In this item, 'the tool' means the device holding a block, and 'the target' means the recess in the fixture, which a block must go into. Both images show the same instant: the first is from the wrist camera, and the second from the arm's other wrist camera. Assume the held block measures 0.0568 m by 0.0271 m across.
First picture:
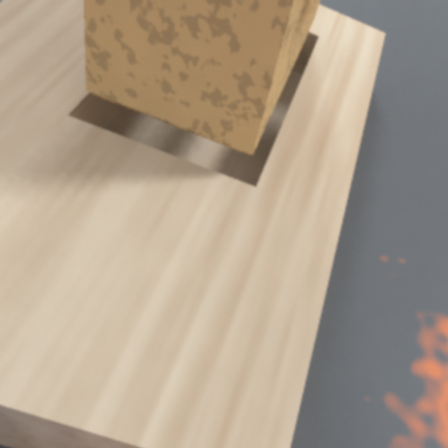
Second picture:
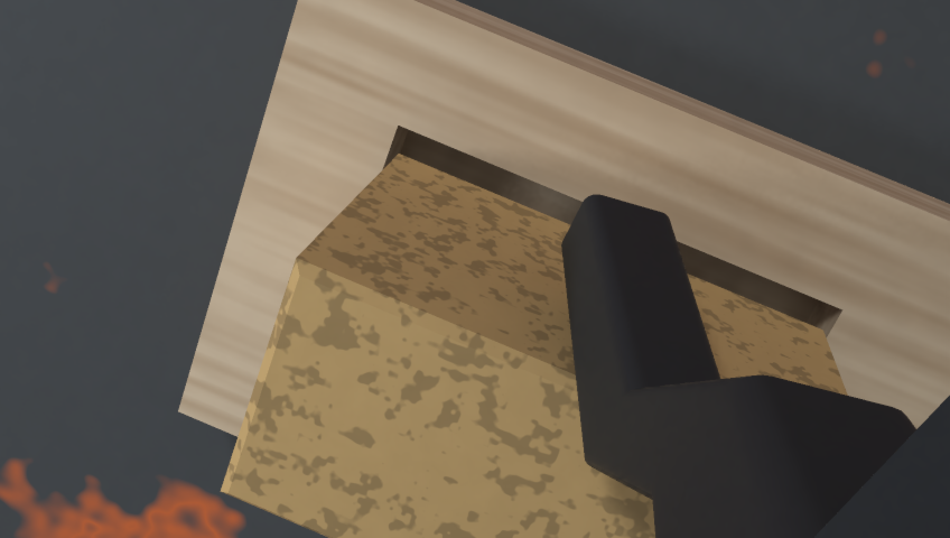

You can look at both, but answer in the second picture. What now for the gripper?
It's lined up and straight, so guide it straight in.
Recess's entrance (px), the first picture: (219, 67)
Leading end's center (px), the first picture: (221, 52)
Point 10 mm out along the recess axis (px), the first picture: (228, 16)
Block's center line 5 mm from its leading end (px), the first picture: (226, 26)
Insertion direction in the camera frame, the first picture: [-0.31, 0.57, 0.76]
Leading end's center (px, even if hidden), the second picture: (568, 328)
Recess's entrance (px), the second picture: (571, 319)
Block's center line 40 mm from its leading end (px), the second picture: (533, 502)
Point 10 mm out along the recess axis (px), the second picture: (565, 351)
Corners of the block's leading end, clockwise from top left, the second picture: (405, 161), (810, 330), (721, 485), (346, 327)
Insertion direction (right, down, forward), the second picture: [0.17, -0.35, 0.92]
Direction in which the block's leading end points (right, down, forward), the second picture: [0.17, -0.35, 0.92]
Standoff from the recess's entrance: 3.1 mm
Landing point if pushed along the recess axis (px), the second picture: (570, 319)
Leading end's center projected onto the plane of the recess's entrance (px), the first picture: (218, 67)
